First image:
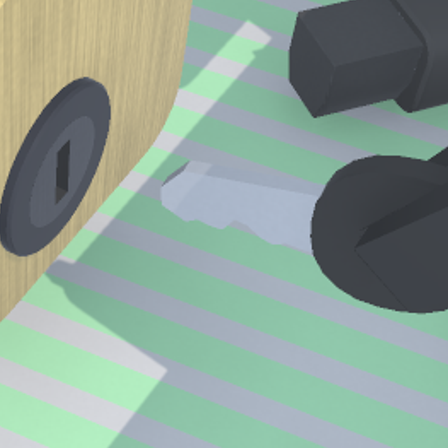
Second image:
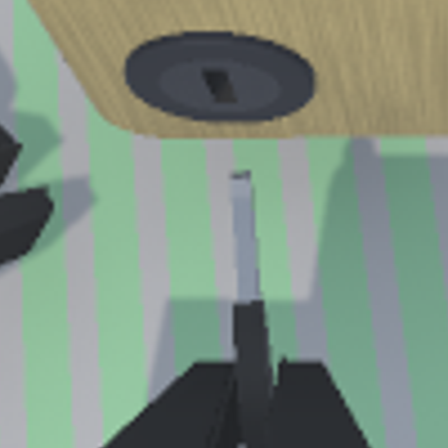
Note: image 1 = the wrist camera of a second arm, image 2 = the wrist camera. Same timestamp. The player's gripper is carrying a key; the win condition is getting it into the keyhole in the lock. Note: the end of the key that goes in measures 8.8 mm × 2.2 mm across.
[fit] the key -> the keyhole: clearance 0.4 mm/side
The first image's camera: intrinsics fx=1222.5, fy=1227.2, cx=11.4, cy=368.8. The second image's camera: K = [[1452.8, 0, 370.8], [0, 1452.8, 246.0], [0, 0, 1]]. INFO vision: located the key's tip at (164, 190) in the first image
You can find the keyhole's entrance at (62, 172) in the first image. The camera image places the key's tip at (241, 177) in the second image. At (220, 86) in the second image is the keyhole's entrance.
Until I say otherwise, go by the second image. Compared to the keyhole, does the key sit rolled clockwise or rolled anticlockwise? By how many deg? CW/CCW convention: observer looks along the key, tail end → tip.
5 degrees clockwise
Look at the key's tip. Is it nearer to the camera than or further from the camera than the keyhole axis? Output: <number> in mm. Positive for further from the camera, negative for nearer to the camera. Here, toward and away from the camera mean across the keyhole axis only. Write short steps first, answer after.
The second image: tip at (241, 177), keyhole at (220, 86)
The first image: tip at (164, 190), keyhole at (62, 172)
Let g be the gap along the axis, d the offset away from the second image's camera, and s the offset to the right in the second image
s ≈ 3.2 mm
In the second image it looks 10.5 mm out along the axis: 0.91 g + 0.42 d = 10.5
In the first image it looks -3.4 mm across the axis (down is positive): 0.77 d - 0.63 s = -3.4
Solving: g = 12.4 mm, d = -1.8 mm
Final answer: -1.8
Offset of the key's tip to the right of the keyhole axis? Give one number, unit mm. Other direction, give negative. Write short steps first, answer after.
Tip at (241, 177), keyhole at (220, 86)
Gap along the axis ≈ 12.4 mm
Pushed straight in, it lands at (246, 82)
Its miss has a component of 26.3 px to the right
Scale that way ≈ 8.26 px/mm
Offset = 26.3 / 8.26 = 3.2 mm
Final answer: 3.2
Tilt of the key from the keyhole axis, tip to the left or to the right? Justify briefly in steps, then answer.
Tip at (241, 177)
30 mm back along its center line: (258, 408)
If it were straight, that would be at (227, 427)
The difference has a component of 28.8 px to the right
At about 9.14 px/mm, that's 28.8 / 9.14 = 3.2 mm
Its tail end leans asin(3.2 / 30) = 6° that way, so its tip points to the left
Final answer: left
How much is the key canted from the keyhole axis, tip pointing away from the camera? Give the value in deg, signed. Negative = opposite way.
13
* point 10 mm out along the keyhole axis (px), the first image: (131, 206)
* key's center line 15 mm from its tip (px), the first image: (285, 214)
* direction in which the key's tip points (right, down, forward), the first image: [-0.88, -0.24, 0.40]
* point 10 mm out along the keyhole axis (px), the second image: (215, 162)
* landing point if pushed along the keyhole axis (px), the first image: (77, 148)
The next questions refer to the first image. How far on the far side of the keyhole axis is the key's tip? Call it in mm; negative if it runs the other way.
1.3
